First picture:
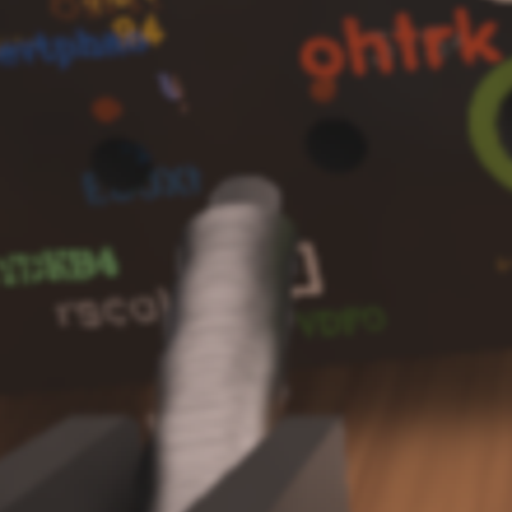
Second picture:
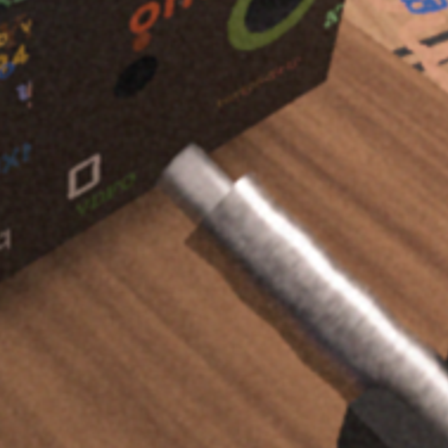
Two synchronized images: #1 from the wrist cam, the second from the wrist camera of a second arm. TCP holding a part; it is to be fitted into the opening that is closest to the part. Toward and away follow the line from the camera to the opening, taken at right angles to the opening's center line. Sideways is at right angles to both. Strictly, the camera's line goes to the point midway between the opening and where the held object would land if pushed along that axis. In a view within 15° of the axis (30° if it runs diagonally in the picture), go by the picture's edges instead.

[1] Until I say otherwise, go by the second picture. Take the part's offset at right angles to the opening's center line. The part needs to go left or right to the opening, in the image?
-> Right
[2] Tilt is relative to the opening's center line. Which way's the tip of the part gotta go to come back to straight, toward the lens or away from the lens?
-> Away
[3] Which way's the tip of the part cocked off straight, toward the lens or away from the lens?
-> Toward
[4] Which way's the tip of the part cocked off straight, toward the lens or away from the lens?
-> Toward
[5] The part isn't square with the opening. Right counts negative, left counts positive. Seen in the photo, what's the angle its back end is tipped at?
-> -2°
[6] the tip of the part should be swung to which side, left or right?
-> right
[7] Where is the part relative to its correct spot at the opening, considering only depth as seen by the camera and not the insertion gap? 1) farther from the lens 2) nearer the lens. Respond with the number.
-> 2
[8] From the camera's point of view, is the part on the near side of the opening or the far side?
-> The near side.
